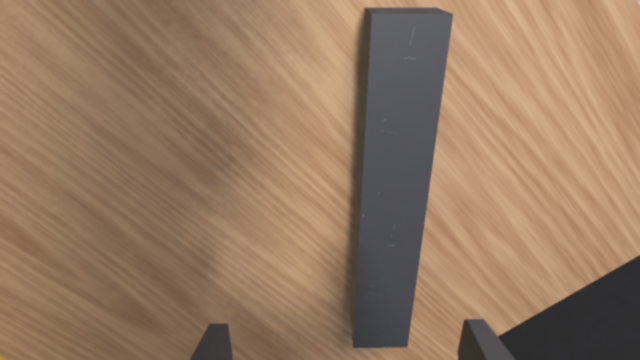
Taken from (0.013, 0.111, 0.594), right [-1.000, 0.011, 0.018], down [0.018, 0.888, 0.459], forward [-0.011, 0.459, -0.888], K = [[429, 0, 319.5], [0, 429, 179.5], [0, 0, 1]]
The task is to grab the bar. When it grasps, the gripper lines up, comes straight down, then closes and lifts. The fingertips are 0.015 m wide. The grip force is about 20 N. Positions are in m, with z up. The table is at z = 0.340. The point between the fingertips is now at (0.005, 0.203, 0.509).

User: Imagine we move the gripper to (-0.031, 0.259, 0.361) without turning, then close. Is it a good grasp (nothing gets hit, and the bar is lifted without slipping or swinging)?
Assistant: Yes.

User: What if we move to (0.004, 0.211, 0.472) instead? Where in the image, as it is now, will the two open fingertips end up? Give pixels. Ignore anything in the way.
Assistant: (254, 271) and (430, 269)

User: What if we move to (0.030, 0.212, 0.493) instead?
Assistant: (164, 321) and (364, 317)

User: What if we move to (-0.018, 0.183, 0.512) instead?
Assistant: (313, 284) and (567, 280)

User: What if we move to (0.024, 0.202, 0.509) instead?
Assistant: (161, 337) and (393, 333)
